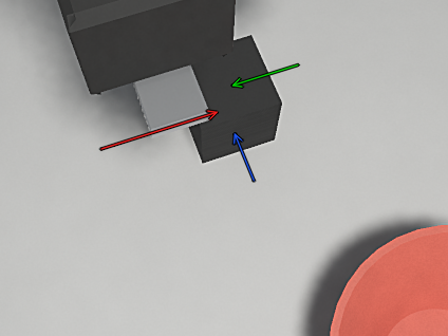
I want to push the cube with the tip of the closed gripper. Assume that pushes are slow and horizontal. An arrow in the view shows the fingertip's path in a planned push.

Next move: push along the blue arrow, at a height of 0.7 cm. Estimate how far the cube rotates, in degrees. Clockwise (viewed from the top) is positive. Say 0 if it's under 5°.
0
